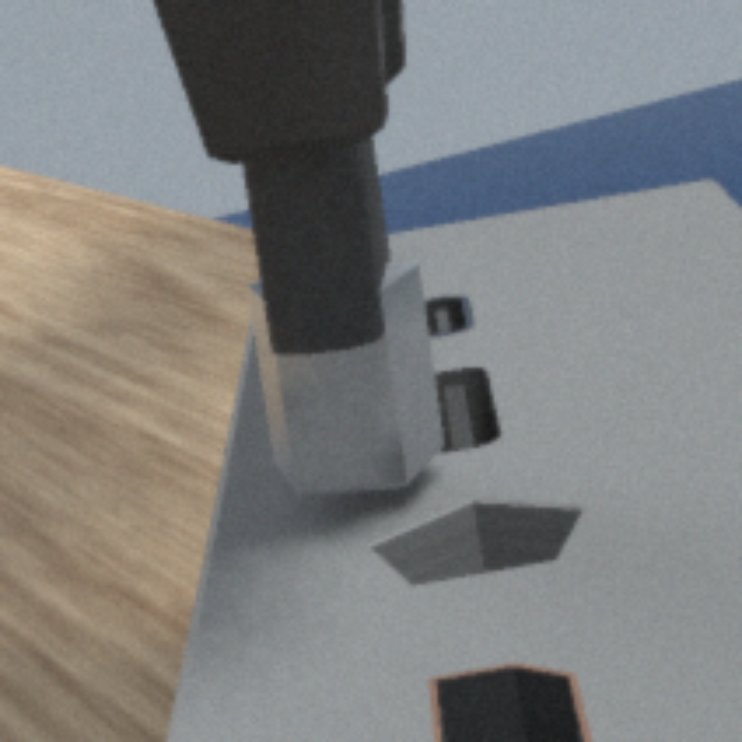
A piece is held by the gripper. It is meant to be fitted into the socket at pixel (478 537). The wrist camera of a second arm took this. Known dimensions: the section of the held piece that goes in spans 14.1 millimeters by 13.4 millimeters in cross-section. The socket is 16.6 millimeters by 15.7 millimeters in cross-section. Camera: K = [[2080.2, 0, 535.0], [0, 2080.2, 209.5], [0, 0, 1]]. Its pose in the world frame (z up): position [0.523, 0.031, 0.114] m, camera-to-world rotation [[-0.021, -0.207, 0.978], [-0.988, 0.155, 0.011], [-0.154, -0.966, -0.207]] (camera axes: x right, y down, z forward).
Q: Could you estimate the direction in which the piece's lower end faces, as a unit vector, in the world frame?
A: [-0.01, 0.03, -1.00]
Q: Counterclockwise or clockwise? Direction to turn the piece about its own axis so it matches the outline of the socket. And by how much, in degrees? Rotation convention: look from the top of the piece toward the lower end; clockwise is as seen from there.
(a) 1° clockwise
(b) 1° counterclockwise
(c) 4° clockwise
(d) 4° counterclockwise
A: d
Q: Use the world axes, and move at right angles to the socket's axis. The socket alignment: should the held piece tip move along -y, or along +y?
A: -y
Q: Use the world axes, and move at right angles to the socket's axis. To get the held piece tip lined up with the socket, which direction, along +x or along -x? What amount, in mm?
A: 13.6 mm -x
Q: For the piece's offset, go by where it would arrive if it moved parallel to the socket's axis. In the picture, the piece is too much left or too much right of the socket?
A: Too much left
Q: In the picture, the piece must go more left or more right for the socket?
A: More right
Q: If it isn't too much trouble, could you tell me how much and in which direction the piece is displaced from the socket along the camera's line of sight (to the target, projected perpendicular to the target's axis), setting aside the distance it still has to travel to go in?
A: 14.4 mm away from the camera
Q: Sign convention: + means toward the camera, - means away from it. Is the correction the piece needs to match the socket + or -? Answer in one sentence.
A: The correction is +.
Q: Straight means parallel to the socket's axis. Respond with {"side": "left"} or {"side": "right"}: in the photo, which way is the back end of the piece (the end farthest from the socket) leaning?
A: {"side": "right"}
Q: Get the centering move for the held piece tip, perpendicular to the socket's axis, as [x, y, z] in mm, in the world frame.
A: [-13.6, -9.6, 0.0]
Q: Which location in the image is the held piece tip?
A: (358, 469)
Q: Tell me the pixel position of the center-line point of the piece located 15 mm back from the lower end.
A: (332, 292)
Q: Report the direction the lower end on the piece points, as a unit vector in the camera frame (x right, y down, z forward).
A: [0.13, 0.97, 0.20]
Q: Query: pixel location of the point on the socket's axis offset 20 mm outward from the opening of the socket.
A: (435, 283)
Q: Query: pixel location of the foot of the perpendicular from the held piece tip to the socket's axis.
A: (473, 509)
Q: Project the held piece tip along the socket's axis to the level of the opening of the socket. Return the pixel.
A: (363, 496)
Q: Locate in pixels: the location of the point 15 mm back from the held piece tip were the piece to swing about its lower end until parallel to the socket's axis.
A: (326, 293)
